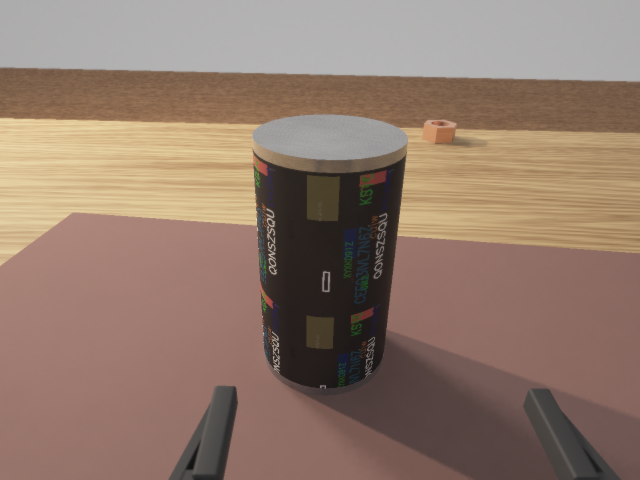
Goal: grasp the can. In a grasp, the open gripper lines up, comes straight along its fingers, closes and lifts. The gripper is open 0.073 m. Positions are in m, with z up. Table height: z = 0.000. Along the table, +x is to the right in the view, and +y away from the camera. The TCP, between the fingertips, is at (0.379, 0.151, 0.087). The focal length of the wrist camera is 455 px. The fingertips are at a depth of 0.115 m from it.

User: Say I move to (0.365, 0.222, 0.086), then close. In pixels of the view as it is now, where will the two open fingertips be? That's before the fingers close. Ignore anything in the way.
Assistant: (231, 252) and (418, 255)

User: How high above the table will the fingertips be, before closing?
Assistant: 0.086 m

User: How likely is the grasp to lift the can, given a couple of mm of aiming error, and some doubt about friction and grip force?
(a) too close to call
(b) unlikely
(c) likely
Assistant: b
